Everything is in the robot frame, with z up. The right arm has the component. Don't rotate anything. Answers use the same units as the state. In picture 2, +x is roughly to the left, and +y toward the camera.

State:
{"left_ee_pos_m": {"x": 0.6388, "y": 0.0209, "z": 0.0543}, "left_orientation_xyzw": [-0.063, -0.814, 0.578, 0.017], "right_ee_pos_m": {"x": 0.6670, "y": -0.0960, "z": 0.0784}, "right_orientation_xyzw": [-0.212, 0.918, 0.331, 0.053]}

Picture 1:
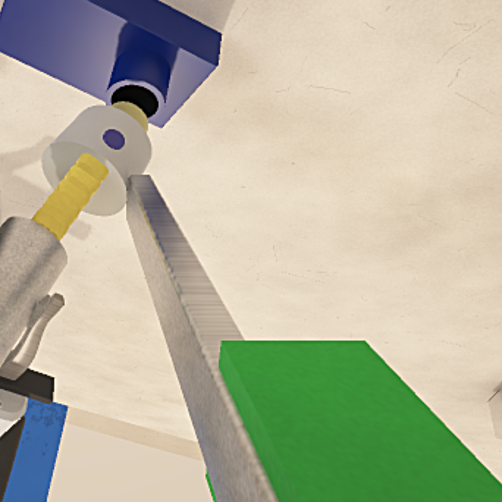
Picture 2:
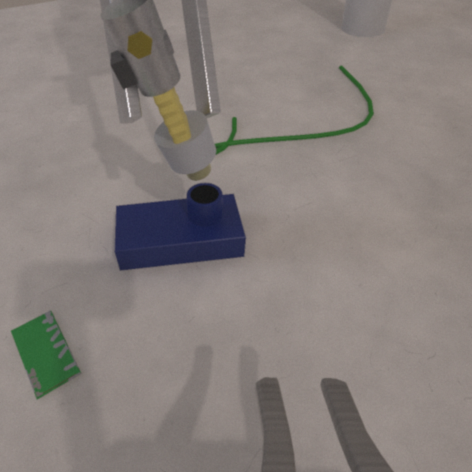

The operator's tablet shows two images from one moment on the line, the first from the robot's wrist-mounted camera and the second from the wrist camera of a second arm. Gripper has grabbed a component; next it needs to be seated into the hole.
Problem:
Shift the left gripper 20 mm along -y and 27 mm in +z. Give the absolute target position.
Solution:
{"x": 0.6388, "y": 0.0009, "z": 0.0813}
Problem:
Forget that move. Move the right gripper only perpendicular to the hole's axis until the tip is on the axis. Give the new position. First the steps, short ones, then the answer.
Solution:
Now at {"x": 0.6670, "y": -0.0960, "z": 0.0784}
Move by {"x": -0.0020, "y": 0.0043, "z": 0.0000}
x: 0.6670 - 0.0020 = 0.6650
y: -0.0960 + 0.0043 = -0.0917
z: 0.0784 + 0.0000 = 0.0784
Answer: {"x": 0.6650, "y": -0.0917, "z": 0.0784}
